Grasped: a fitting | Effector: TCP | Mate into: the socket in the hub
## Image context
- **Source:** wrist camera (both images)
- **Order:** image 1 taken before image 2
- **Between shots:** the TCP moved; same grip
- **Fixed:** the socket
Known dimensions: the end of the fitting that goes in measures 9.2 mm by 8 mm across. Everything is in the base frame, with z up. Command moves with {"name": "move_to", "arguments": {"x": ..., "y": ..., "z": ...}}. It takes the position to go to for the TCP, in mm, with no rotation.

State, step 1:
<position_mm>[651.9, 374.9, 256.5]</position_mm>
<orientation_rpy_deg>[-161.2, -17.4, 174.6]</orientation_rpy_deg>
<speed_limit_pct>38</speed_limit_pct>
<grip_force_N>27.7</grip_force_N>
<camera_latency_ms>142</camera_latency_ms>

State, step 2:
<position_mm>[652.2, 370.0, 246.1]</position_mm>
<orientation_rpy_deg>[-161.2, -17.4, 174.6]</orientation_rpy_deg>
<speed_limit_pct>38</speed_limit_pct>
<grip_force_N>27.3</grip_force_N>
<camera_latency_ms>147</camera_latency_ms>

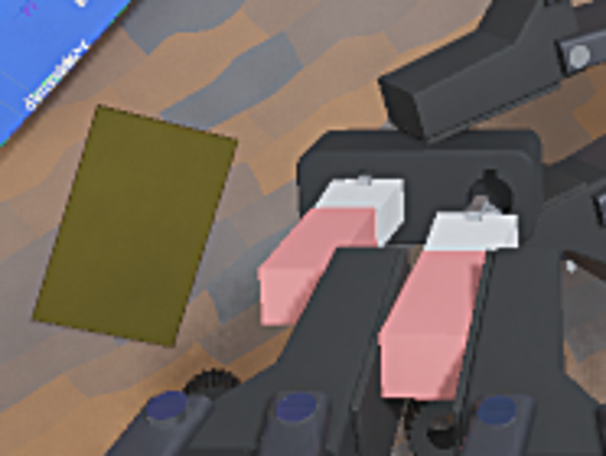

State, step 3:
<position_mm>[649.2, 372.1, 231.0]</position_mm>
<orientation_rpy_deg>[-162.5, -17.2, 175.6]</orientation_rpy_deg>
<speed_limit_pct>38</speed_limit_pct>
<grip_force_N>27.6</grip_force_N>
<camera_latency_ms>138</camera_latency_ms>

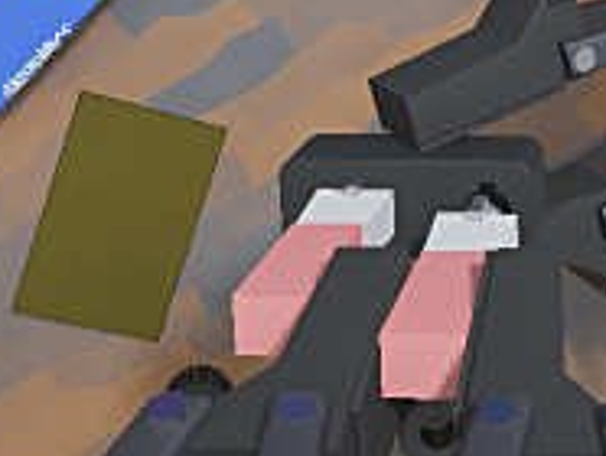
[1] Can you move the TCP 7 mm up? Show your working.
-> Now at [649.2, 372.1, 231.0]
Move by [0.0, 0.0, 7.0]
x: 649.2 + 0.0 = 649.2
y: 372.1 + 0.0 = 372.1
z: 231.0 + 7.0 = 238.0
Answer: {"name": "move_to", "arguments": {"x": 649.2, "y": 372.1, "z": 238.0}}
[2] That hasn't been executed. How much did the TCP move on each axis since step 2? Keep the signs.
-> [-3.0, 2.1, -15.1]
